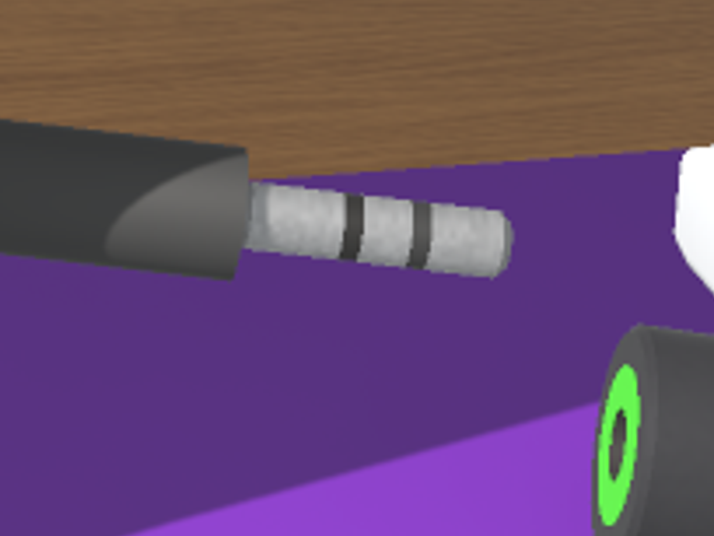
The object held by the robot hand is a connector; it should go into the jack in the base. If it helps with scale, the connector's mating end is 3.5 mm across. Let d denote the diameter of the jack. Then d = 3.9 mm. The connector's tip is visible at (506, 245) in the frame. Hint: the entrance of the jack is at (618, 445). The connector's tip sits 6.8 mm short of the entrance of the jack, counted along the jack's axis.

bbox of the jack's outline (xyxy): [608, 407, 627, 482]
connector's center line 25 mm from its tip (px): (28, 189)
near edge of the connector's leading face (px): (511, 245)
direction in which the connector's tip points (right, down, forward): [0.99, 0.11, -0.05]
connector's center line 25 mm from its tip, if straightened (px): (29, 175)
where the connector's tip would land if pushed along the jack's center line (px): (639, 265)
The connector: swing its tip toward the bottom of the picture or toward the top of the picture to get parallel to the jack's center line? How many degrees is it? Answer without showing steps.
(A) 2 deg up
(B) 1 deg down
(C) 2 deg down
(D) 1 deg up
C
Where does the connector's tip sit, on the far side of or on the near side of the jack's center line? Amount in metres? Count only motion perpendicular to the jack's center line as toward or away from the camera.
0.000 m
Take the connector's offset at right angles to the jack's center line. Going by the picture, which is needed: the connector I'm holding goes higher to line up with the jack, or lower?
lower
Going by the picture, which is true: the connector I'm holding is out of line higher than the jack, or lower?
higher
